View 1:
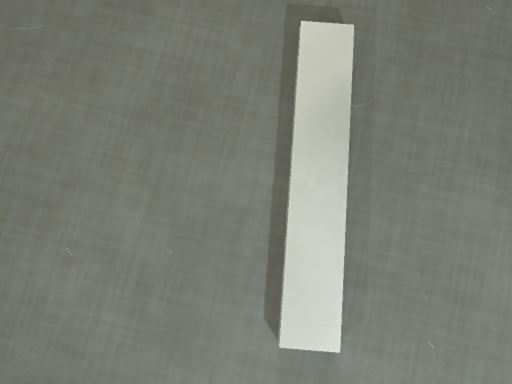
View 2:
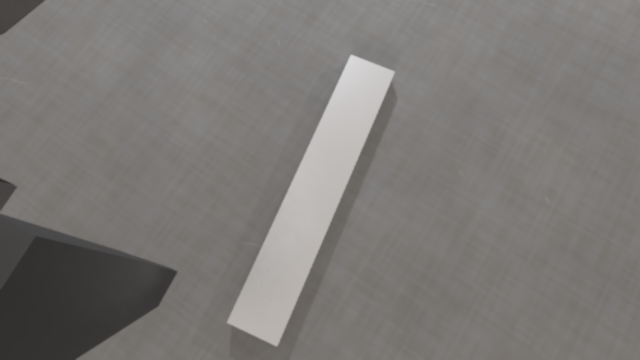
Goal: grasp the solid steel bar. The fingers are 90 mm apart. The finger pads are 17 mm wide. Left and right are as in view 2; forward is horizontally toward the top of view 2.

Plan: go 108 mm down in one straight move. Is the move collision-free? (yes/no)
no
